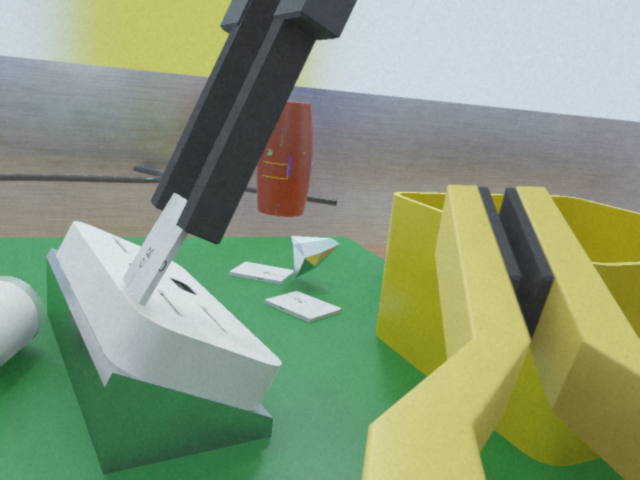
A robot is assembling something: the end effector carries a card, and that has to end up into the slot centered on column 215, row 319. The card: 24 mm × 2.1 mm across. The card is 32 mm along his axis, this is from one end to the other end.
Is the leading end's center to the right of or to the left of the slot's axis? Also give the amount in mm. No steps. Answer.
27.5 mm left

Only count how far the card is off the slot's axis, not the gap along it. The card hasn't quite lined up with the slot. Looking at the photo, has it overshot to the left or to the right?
It has overshot to the left.

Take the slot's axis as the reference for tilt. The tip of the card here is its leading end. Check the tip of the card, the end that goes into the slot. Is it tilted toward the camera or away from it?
Toward the camera

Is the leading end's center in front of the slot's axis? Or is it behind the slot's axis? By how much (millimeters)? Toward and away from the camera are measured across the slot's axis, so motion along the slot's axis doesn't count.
25.9 mm in front

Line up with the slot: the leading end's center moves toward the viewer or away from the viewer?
Away

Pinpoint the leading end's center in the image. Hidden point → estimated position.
[132, 292]

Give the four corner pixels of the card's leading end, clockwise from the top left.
[121, 279], [127, 282], [144, 307], [137, 304]

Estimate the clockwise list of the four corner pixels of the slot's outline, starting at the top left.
[200, 305], [206, 308], [232, 334], [225, 331]

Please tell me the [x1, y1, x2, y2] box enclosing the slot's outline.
[200, 305, 232, 334]

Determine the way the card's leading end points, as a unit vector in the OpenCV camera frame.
[-0.51, 0.86, -0.04]

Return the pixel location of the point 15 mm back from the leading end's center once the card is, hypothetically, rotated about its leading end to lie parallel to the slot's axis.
[155, 248]

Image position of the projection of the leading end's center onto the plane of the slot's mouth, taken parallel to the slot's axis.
[130, 296]

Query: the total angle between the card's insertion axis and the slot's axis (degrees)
4
